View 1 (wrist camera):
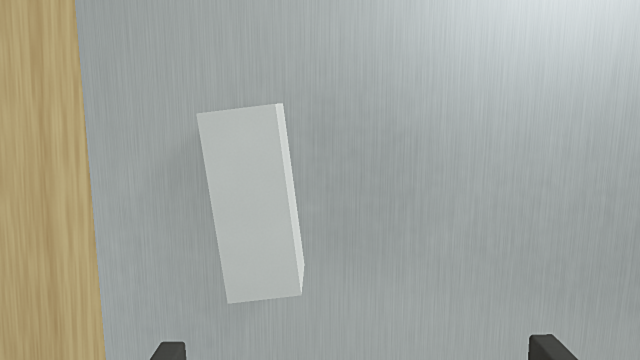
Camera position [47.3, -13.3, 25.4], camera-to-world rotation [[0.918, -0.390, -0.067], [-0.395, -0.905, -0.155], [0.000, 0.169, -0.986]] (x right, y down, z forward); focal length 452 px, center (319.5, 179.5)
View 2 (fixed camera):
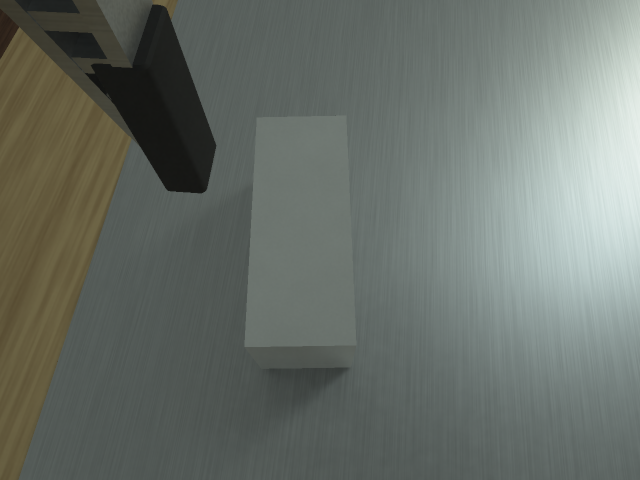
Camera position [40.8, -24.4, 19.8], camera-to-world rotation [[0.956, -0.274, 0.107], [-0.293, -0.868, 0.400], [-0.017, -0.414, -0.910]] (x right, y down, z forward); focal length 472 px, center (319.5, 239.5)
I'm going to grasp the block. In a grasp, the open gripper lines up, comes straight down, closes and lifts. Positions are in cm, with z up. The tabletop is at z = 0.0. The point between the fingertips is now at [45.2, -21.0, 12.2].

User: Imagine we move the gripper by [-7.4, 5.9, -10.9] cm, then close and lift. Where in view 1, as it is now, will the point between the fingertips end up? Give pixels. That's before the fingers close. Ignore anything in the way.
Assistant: [173, 202]

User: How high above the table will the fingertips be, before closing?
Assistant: 1.3 cm

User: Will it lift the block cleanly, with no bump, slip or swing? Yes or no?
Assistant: No

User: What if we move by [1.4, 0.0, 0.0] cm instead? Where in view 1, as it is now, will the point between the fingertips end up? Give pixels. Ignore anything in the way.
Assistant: [397, 338]

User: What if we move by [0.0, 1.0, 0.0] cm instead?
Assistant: [345, 328]

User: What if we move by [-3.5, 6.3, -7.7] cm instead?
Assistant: [222, 176]

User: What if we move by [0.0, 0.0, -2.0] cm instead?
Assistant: [352, 324]

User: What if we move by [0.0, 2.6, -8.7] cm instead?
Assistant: [322, 213]

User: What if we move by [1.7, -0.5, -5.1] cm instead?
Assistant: [388, 285]
